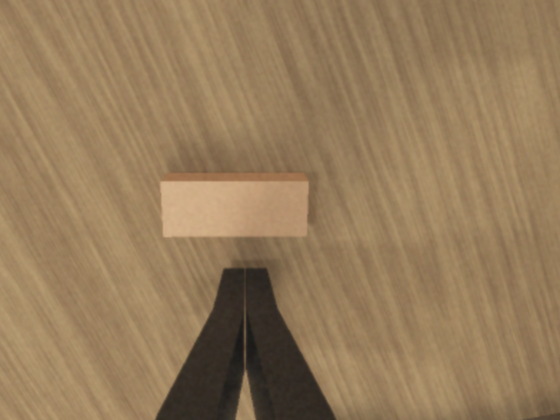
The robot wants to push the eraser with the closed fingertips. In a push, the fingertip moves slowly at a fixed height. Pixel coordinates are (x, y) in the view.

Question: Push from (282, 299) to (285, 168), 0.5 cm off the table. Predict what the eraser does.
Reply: It slides, and turns counterclockwise by about 55° (seen from above).
